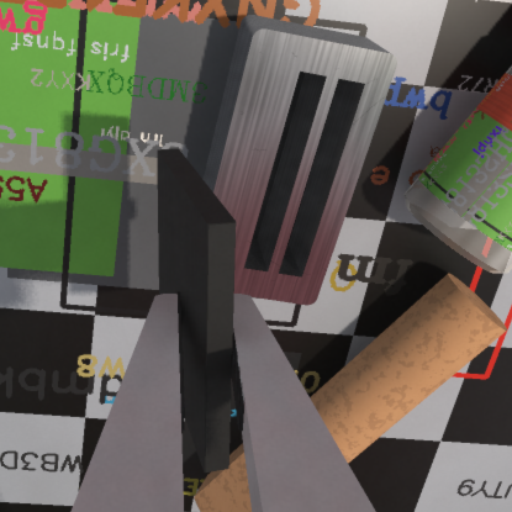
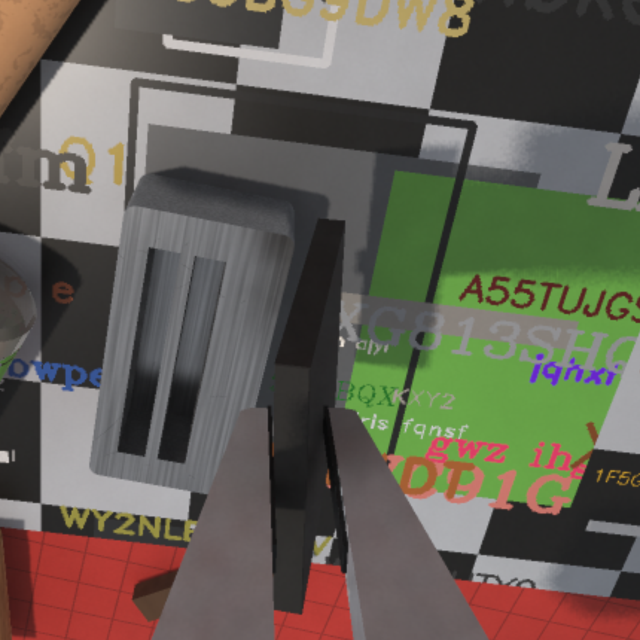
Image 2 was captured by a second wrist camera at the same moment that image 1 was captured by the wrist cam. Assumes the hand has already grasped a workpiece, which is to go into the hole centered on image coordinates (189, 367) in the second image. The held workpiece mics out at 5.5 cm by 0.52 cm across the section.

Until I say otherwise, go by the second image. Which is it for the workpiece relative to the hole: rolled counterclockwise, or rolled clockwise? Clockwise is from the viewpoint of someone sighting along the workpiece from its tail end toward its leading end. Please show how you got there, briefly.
Across its leading end, its midline runs from (314, 335) to (339, 337)
Matched to the hole, that would run from (314, 333) to (338, 339)
So it's rolled about 11° counterclockwise
Answer: Counterclockwise
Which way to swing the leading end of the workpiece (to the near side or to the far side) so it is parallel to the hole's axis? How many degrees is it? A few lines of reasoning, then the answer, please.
If it were straight, the workpiece would be seen about 32° from end-on
It's seen about 36° from end-on
Its tail end leans 36 - 32 = 4° to the far side, so its leading end points to the near side
Answer: 4 degrees to the far side
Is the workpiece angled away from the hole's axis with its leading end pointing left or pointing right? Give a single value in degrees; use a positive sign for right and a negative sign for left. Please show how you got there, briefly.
Leading end at (326, 336)
30 mm back along its center line: (304, 434)
If it were straight, that would be at (334, 426)
The difference has a component of 28.4 px left
At about 5.7 px/mm, that's 28.4 / 5.7 = 5.0 mm
Its tail end leans asin(5.0 / 30) = 10° that way, so its leading end points right
Answer: 10
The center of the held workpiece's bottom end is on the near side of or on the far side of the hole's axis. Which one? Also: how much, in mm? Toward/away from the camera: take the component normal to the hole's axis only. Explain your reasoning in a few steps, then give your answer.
The second image: leading end at (326, 336), hole at (189, 367)
The first image: leading end at (168, 252), hole at (282, 178)
Let g be the gap along the axis, d the offset away from the second image's camera, and s the offset to the right in the second image
s ≈ 29.5 mm
In the second image it looks -11.3 mm out along the axis: 0.56 g + 0.82 d - 0.12 s = -11.3
In the first image it looks 4.4 mm out along the axis: 0.45 g - 0.77 d - 0.46 s = 4.4
Solving: g = 10.9 mm, d = -16.9 mm
Answer: 16.9 mm to the near side
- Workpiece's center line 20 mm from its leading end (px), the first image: (186, 290)
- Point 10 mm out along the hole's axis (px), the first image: (290, 194)
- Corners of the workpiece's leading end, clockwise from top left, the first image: (156, 149), (178, 148), (178, 344), (159, 346)
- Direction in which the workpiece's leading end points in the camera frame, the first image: [-0.20, -0.32, 0.92]
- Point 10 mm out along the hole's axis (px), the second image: (184, 392)
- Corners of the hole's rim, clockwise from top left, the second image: (194, 256), (226, 262), (184, 464), (157, 459)
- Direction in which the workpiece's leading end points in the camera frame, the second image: [0.20, -0.50, 0.84]
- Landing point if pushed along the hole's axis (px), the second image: (324, 311)
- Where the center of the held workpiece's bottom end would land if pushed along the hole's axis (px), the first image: (166, 232)
